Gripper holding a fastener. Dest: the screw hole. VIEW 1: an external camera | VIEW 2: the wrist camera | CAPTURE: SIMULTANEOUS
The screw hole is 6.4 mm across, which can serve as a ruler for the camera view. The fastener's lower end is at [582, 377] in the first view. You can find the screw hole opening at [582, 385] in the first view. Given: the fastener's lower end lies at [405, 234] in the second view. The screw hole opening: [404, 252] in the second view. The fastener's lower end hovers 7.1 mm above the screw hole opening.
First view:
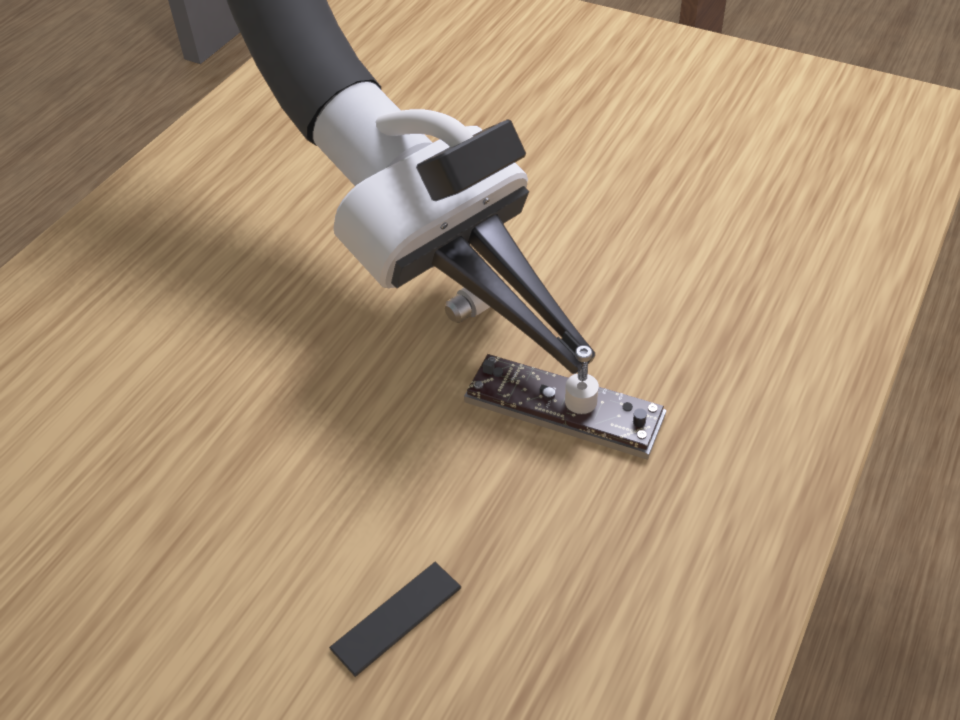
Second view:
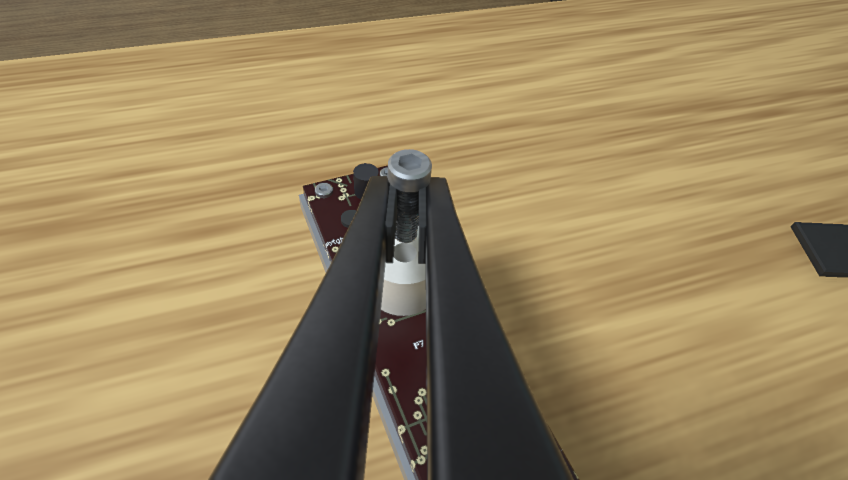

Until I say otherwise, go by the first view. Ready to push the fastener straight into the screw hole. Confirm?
Yes. It's lined up and straight, so push it straight in.
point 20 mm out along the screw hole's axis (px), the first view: [583, 363]
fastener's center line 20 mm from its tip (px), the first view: [583, 355]
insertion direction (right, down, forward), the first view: [0.03, 0.67, 0.74]
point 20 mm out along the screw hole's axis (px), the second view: [407, 197]
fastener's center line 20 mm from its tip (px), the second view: [409, 174]
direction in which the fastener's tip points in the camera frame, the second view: [-0.07, 0.64, 0.77]
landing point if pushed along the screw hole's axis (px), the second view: [404, 252]
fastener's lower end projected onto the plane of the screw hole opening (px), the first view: [582, 385]
